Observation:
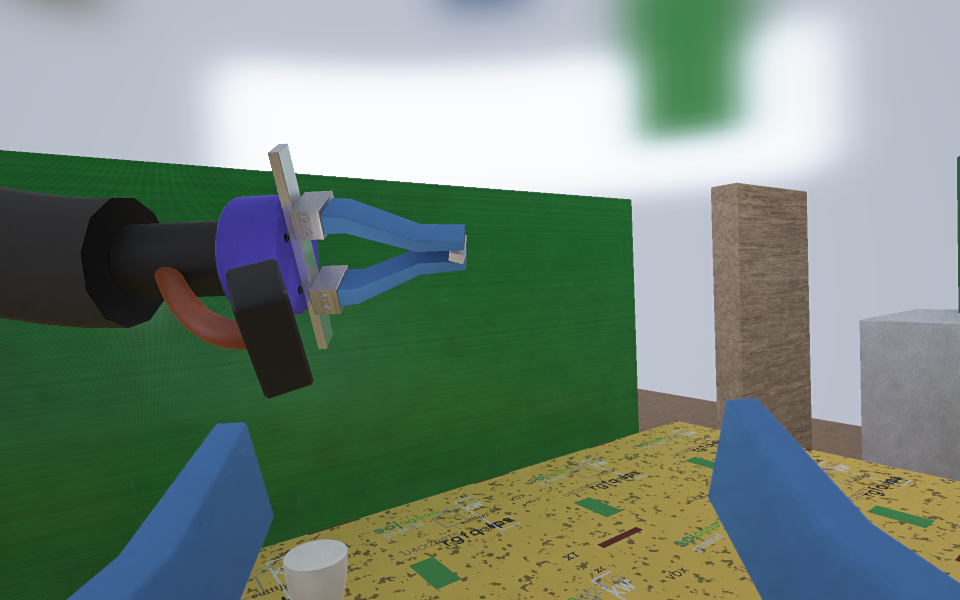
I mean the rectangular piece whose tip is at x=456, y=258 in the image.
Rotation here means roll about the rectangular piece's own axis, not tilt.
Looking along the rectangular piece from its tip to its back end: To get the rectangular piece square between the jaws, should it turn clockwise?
No

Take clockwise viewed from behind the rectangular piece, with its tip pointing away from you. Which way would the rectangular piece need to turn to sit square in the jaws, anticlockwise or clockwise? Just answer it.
Clockwise

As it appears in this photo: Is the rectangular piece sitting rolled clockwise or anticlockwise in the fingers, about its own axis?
Clockwise
